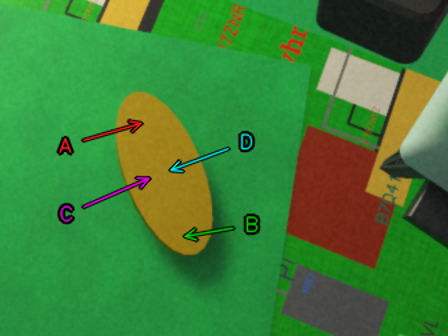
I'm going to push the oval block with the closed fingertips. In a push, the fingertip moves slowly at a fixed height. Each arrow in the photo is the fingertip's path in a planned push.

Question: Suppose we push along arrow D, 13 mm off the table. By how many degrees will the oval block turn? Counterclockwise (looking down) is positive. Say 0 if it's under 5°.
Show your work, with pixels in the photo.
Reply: The push goes from [228, 148] to [171, 170].
In the photo, it goes mostly left.
The center of mass is at [162, 173].
The push's line passes through the center of mass.
Pushing left, through the center of mass, slides it with almost no turn.
Answer: 0
